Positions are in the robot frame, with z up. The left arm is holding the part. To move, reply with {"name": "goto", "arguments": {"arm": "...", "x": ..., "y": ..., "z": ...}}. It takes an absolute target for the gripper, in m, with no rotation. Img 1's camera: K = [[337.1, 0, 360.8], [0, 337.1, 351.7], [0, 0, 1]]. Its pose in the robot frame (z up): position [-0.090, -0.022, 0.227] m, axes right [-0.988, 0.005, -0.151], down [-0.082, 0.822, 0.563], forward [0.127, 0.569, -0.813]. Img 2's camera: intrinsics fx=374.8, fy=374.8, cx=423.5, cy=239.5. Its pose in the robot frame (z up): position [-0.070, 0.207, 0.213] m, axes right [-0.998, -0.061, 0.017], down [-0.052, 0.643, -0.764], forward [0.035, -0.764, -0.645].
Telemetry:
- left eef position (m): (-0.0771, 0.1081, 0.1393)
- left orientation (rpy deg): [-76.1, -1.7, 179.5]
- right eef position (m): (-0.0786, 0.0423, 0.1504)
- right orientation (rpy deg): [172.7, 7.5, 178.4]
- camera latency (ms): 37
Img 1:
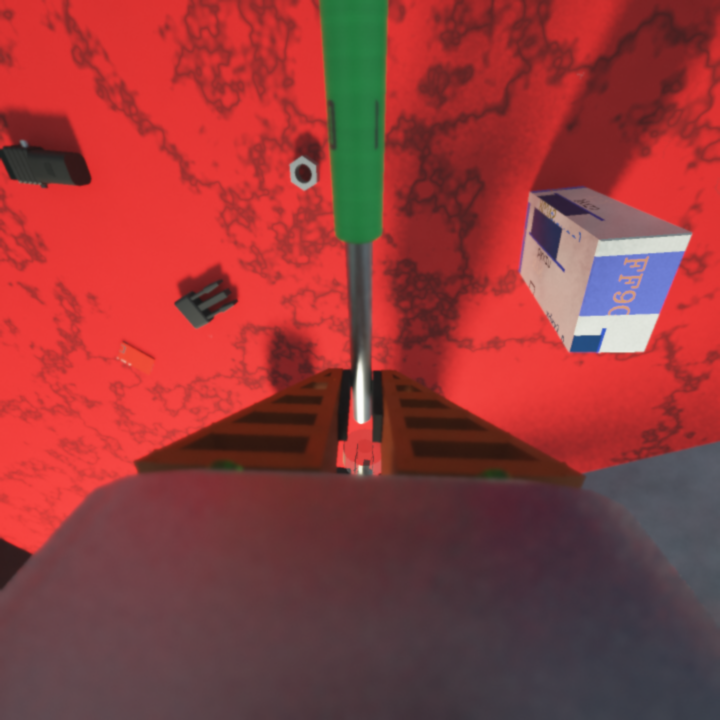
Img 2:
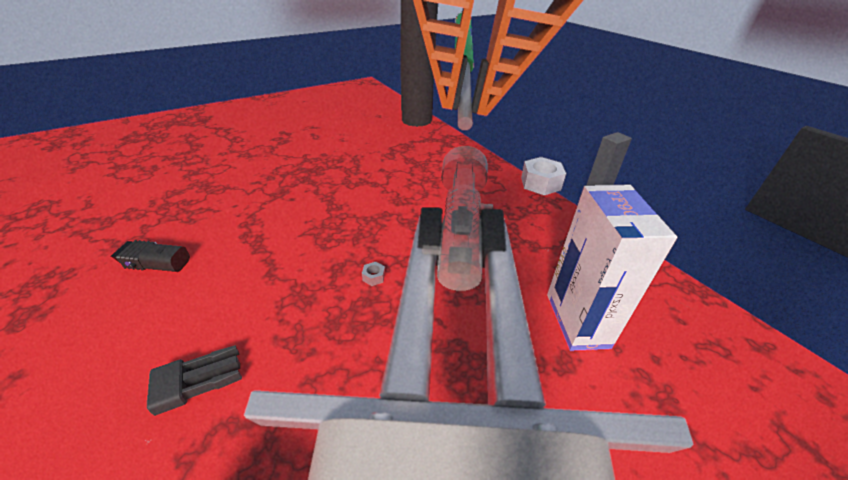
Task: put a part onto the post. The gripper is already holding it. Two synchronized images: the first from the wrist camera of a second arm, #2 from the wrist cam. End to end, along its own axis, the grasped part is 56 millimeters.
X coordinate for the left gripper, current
-0.0771
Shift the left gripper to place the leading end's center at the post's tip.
{"name": "goto", "arguments": {"arm": "left", "x": -0.0771, "y": 0.0851, "z": 0.1460}}
